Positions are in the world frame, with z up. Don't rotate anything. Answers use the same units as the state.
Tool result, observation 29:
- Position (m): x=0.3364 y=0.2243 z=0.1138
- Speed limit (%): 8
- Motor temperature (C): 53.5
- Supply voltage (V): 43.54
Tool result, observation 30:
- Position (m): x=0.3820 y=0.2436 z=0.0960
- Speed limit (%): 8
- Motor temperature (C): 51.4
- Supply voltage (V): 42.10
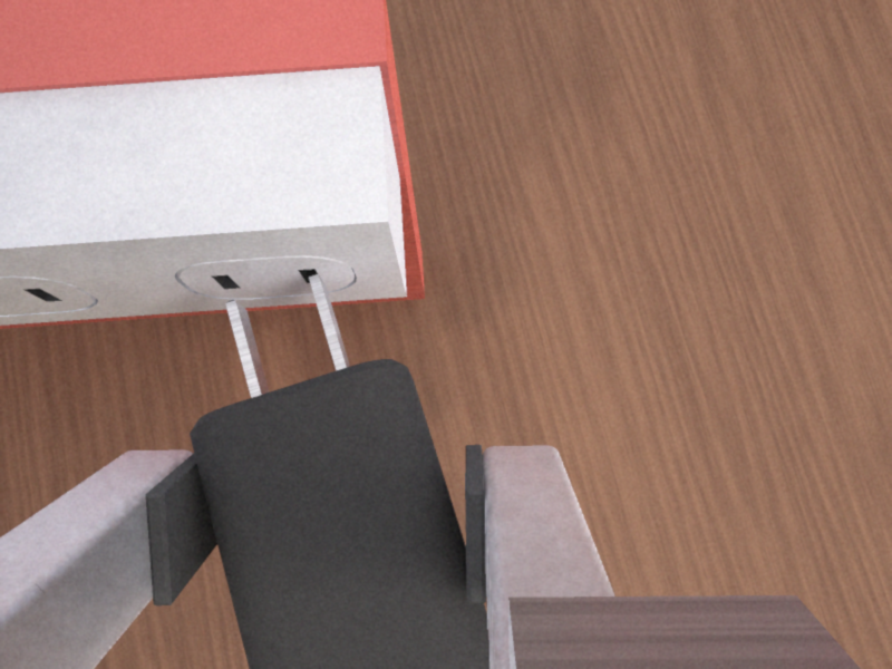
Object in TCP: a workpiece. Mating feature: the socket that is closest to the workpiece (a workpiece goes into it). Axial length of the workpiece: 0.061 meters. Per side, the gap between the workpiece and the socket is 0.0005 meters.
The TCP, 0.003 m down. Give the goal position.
x=0.3820 y=0.2436 z=0.0930
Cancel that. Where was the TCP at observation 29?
x=0.3364 y=0.2243 z=0.1138
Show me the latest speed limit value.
8%
